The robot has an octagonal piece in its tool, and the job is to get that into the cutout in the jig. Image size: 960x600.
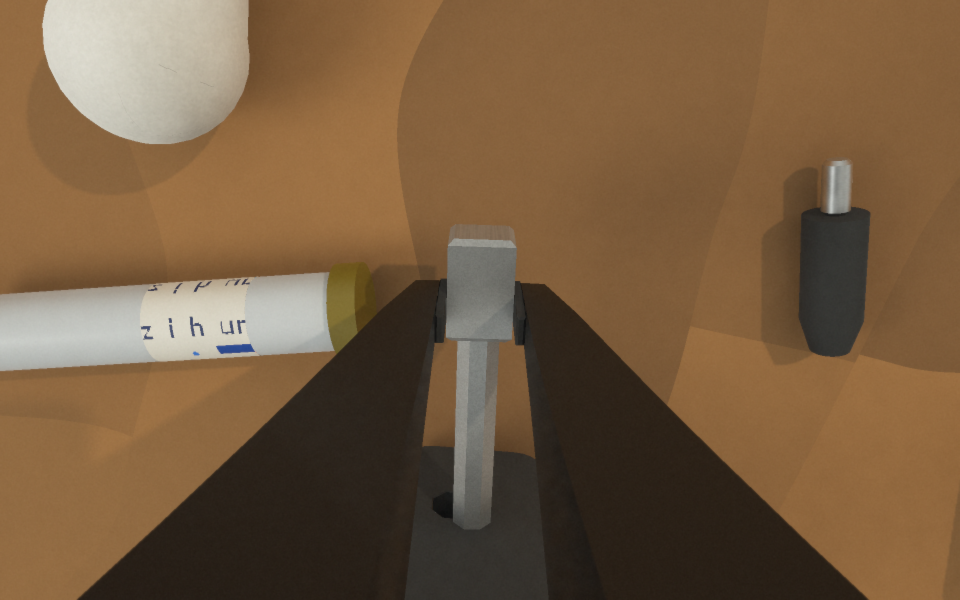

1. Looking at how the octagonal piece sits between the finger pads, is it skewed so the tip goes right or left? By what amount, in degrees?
0 degrees

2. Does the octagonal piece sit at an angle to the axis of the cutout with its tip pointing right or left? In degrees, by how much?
right, 2 degrees

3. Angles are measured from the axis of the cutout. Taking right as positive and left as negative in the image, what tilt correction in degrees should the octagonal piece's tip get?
-2°

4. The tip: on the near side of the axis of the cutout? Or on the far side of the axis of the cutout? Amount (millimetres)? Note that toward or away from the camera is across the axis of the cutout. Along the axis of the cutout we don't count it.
near side, 4.2 mm

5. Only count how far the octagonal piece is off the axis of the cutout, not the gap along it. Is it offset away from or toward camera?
Toward

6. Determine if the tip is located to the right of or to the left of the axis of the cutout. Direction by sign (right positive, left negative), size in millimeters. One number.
3.9

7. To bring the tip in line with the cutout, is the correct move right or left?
left
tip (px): (471, 517)
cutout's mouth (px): (453, 504)
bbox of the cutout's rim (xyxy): [432, 491, 474, 518]
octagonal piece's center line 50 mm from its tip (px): (480, 287)
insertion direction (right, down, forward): [-0.07, 0.93, 0.35]
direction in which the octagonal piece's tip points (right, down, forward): [-0.04, 0.93, 0.35]
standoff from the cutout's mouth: 0.3 mm
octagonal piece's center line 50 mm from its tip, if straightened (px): (489, 288)
